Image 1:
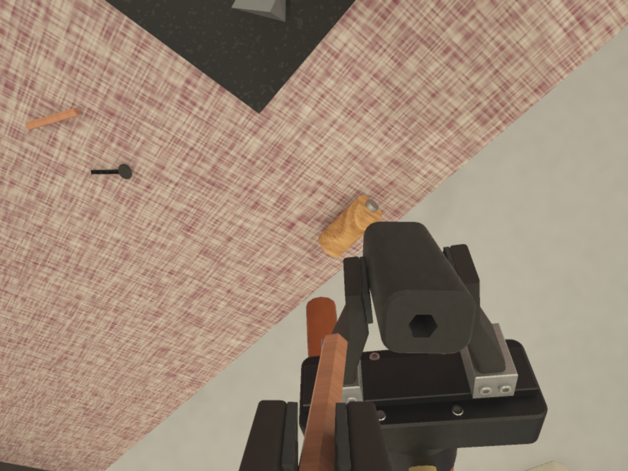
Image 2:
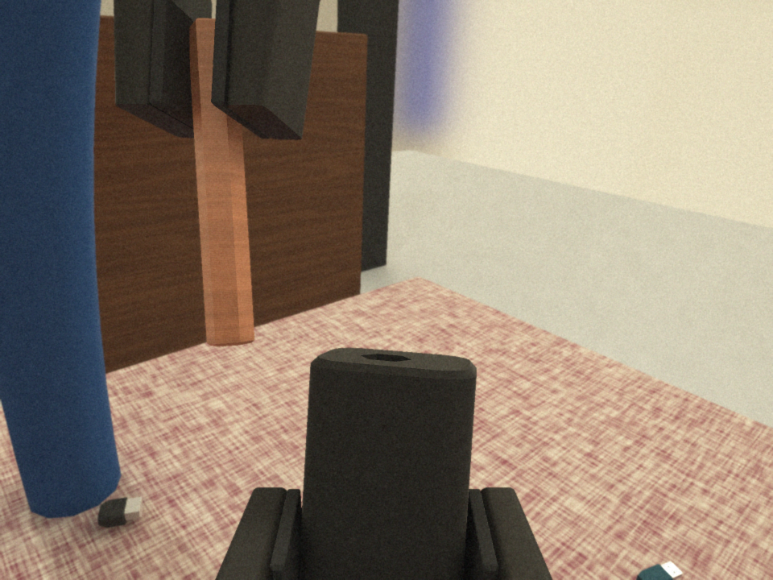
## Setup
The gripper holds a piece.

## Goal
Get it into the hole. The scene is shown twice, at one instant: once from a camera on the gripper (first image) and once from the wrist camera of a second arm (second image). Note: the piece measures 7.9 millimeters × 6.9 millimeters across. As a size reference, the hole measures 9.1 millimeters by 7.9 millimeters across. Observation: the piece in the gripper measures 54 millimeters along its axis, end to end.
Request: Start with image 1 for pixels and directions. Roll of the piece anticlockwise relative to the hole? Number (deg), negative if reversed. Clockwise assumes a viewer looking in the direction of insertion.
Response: 17
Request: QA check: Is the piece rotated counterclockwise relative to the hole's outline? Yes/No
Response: Yes
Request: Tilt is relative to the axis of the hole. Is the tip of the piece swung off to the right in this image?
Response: Yes.
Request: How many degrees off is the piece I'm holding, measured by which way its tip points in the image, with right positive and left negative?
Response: 7°
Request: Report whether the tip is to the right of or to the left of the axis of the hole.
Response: left
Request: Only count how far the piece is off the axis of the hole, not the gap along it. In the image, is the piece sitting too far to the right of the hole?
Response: No
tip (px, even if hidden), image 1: [335, 342]
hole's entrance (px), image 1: [422, 326]
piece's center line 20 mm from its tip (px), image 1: [328, 386]
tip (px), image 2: [231, 344]
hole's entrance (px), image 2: [386, 357]
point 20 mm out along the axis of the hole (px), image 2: [393, 241]
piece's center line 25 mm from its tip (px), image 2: [222, 197]
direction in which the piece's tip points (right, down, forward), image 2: [0.06, 1.00, 0.01]
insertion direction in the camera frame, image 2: [-0.06, 1.00, 0.03]
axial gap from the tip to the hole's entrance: 1 mm
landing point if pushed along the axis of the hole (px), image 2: [230, 349]
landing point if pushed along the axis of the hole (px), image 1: [334, 341]
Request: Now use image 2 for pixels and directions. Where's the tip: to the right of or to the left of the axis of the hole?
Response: left
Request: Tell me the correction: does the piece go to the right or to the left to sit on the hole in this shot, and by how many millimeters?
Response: To the right, 26 millimeters
